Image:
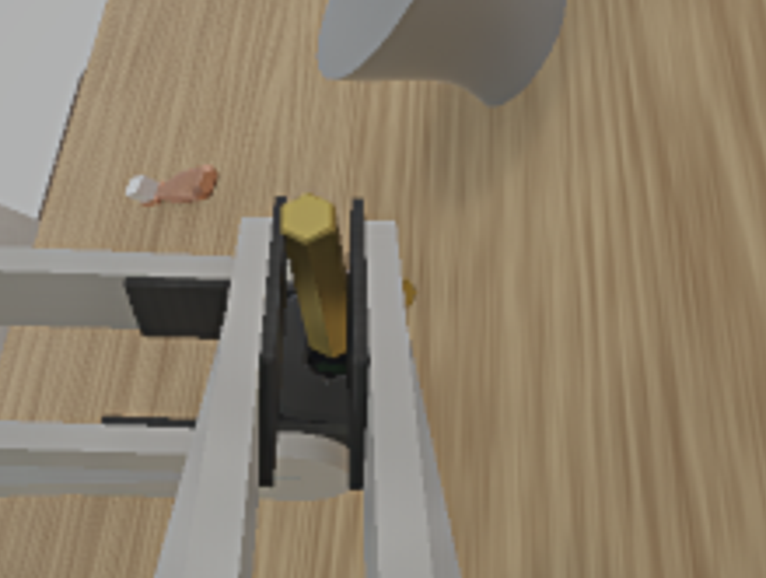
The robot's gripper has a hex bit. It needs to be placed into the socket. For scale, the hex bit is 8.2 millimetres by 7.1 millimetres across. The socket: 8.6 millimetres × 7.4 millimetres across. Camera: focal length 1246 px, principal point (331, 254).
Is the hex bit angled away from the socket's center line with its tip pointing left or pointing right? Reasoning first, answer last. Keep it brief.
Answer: Tip at (333, 336)
30 mm back along its center line: (311, 235)
If it were straight, that would be at (338, 235)
The difference has a component of 27.5 px left
At about 7.38 px/mm, that's 27.5 / 7.38 = 3.7 mm
Its back end leans asin(3.7 / 30) = 7° that way, so its tip points right
Answer: Right

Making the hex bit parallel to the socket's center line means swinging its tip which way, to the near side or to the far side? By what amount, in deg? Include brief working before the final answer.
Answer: Tip at (333, 336)
30 mm back along its center line: (311, 235)
If it were straight, that would be at (338, 235)
The difference has a component of 0.1 px to the near side
At about 6.31 px/mm, that's 0.1 / 6.31 = 0.0 mm
Its back end leans asin(0.0 / 30) = 0° that way
Answer: 0 degrees
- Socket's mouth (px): (332, 353)
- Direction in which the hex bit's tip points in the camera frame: [0.10, 0.51, 0.85]
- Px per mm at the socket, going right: 6.2
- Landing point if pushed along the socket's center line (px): (332, 353)
